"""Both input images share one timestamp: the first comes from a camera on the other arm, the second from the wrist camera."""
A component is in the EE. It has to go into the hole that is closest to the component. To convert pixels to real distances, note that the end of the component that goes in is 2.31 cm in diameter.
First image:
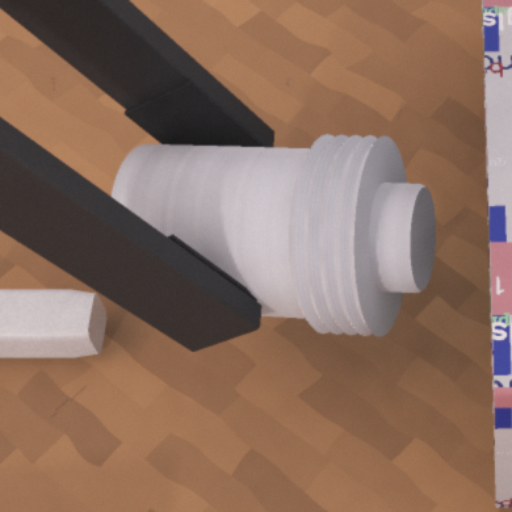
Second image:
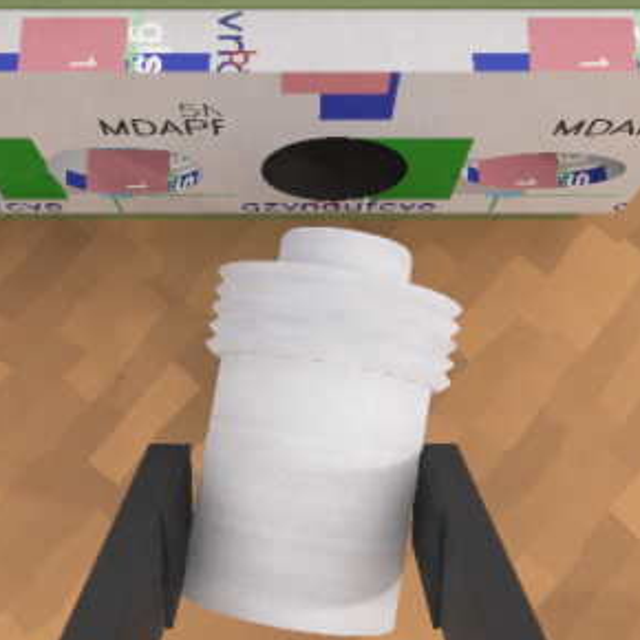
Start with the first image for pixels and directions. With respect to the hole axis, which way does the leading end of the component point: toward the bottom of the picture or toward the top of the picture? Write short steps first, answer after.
Leading end at (423, 238)
50 mm back along its center line: (203, 229)
If it were straight, that would be at (188, 244)
The difference has a component of 14.4 px toward the top of the picture
At about 4.66 px/mm, that's 14.4 / 4.66 = 3.1 mm
Its tail end leans asin(3.1 / 50) = 4° that way, so its leading end points toward the bottom of the picture
So: Down
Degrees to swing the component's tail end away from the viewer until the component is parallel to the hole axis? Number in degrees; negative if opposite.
-12
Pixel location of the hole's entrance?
(488, 228)
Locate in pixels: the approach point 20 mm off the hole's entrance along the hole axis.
(394, 230)
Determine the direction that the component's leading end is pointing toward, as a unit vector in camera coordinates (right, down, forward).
[0.98, 0.06, -0.18]
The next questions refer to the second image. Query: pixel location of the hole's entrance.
(334, 171)
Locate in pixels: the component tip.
(347, 245)
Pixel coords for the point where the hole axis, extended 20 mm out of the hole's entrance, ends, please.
(335, 278)
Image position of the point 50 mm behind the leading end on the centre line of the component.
(299, 530)
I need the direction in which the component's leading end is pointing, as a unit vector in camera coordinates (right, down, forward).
[0.17, -0.98, 0.10]
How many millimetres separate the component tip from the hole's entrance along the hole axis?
13.9 mm
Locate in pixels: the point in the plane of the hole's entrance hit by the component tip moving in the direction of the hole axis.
(346, 172)
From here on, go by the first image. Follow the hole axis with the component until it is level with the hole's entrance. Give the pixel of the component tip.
(488, 237)
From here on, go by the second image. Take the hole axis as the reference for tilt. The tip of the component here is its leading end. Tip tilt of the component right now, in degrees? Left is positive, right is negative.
-10°
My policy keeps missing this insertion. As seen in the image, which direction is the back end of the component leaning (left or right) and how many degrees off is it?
Left, 10 degrees
